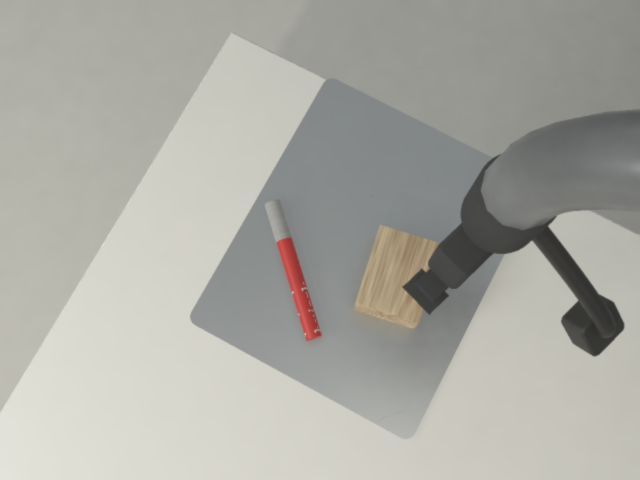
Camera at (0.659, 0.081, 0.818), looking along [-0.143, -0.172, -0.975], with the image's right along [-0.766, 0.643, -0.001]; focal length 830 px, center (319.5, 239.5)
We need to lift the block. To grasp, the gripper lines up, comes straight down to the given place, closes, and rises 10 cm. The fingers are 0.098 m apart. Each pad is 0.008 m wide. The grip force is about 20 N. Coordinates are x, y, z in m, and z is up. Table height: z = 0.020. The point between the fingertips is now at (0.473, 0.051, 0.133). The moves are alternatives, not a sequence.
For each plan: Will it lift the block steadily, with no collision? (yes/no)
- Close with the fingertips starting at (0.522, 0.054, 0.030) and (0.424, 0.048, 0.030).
no
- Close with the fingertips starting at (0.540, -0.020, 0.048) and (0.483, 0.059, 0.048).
yes
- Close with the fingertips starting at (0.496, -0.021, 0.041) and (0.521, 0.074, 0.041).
no
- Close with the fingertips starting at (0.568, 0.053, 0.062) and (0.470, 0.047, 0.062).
no
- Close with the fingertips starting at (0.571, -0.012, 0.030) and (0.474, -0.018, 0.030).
no
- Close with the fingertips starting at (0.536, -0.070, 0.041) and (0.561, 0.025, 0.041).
no
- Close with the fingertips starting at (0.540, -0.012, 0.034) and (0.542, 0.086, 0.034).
no
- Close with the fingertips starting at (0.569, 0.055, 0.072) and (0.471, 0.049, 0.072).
no
